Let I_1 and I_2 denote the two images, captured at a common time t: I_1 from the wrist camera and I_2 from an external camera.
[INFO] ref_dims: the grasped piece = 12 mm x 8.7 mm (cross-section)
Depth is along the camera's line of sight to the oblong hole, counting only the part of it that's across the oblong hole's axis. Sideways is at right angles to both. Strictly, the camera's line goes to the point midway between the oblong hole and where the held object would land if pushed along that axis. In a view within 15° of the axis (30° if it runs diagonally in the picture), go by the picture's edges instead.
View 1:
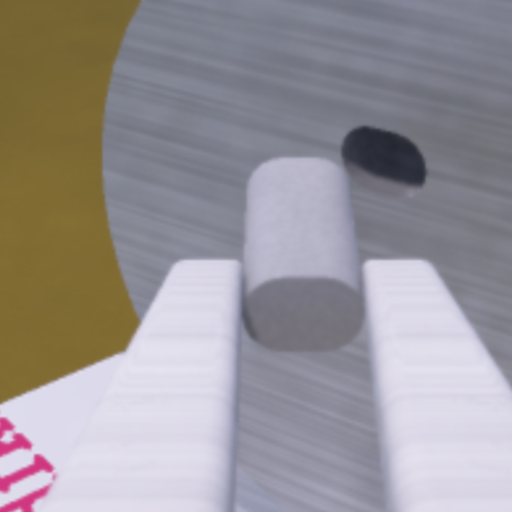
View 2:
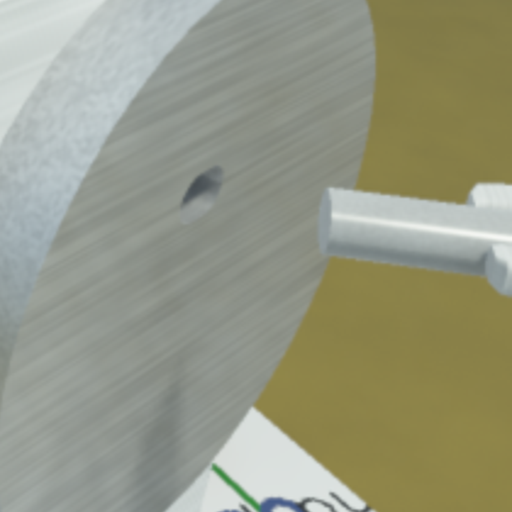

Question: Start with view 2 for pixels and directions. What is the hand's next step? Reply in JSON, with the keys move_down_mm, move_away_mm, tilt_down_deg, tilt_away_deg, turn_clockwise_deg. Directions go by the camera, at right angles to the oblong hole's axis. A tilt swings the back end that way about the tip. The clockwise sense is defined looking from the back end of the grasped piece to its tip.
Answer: {"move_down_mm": 4.2, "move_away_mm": 2.6, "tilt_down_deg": 17, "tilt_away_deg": -28, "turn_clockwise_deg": 0}
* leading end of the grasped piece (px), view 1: [298, 191]
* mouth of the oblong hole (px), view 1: [383, 162]
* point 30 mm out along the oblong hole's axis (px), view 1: [256, 265]
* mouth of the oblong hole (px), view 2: [201, 195]
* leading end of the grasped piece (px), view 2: [324, 220]
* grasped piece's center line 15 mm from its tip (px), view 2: [429, 234]
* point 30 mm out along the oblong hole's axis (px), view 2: [377, 274]
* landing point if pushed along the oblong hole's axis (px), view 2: [206, 168]
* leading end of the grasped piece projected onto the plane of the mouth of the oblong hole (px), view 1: [382, 127]
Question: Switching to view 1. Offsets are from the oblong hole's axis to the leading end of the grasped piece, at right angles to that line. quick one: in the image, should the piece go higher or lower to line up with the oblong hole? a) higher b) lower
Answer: b
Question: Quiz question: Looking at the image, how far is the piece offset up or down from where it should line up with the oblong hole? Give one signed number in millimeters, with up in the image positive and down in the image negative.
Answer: +4 mm
